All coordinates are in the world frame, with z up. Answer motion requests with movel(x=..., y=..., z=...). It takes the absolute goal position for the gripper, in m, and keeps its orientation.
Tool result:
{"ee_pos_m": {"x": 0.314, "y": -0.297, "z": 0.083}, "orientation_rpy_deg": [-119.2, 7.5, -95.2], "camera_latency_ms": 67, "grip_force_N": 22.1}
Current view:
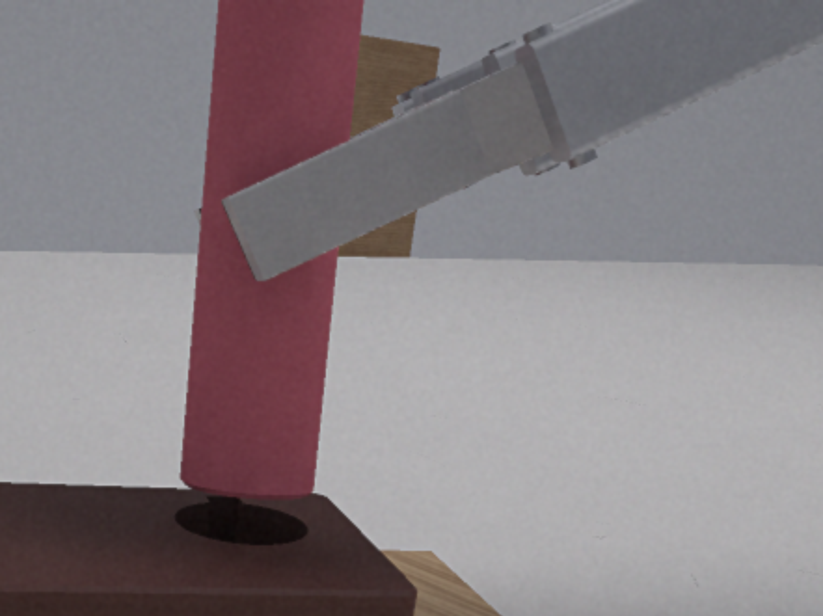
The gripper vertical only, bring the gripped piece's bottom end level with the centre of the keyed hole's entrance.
movel(x=0.314, y=-0.297, z=0.076)
